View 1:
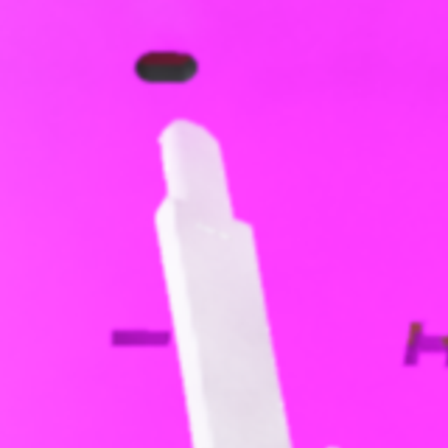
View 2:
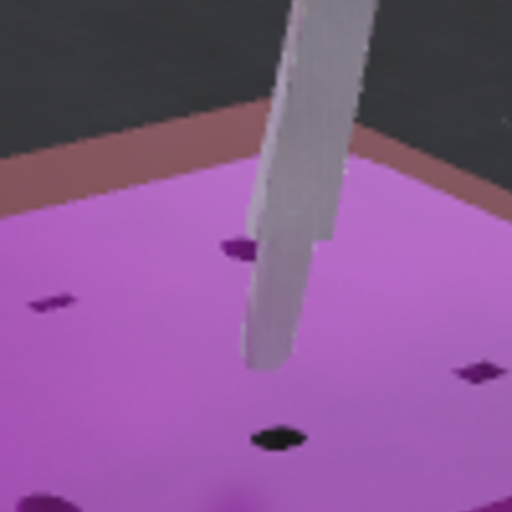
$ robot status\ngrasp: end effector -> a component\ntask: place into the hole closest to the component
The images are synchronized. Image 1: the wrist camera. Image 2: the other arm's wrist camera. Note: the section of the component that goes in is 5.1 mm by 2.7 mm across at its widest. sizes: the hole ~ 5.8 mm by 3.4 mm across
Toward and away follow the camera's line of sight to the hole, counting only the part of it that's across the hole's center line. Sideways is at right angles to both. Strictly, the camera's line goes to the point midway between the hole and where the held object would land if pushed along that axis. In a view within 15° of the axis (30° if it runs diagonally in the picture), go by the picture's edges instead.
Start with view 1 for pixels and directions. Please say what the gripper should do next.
Turn the component 22.5 deg counterclockwise, as seen from its tail end. Shift the component 0.9 mm left and 2.4 mm towards the camera. Then slide it straight in.
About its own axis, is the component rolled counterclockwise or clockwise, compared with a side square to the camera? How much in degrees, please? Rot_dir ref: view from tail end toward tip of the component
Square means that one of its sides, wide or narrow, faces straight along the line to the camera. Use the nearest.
35.7 deg clockwise
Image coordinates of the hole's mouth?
[166, 67]
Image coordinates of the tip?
[187, 131]
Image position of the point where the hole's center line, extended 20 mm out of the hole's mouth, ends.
[188, 200]
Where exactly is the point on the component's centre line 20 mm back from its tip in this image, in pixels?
[212, 270]
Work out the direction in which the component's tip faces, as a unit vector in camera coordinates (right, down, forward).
[0.00, -0.50, 0.86]
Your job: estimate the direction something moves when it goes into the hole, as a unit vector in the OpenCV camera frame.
[0.00, -0.52, 0.86]
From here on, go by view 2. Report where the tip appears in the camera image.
[261, 366]
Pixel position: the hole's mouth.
[278, 438]
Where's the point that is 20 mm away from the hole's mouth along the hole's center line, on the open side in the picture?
[314, 243]
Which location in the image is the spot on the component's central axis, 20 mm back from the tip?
[301, 168]
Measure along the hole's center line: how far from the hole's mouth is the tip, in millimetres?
6.8 mm
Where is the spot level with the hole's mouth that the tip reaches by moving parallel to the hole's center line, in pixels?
[250, 431]
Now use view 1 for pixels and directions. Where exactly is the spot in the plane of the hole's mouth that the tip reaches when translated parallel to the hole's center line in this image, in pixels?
[180, 88]
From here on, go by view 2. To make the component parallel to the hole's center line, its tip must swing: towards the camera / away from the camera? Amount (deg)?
0.3 deg towards
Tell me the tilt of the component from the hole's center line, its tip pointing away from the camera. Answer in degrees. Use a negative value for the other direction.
0.3
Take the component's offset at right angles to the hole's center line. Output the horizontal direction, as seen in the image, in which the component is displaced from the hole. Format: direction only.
left
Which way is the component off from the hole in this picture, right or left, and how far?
Left, 2.5 mm
